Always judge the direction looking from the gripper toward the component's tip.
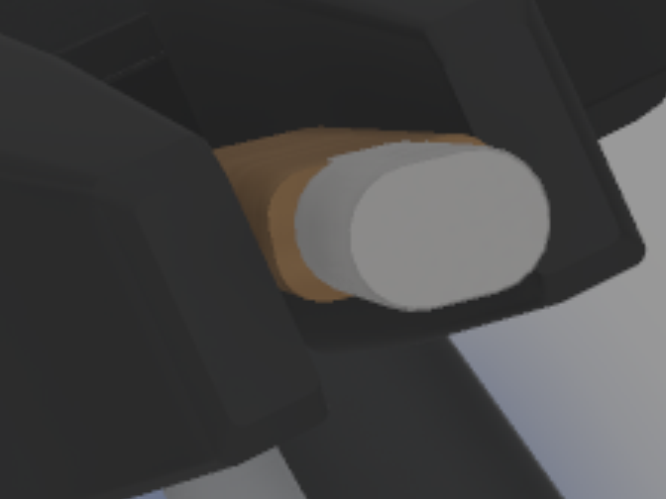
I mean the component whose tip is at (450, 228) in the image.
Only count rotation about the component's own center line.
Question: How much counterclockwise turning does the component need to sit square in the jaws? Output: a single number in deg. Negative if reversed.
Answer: -12
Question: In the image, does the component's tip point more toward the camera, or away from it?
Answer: toward
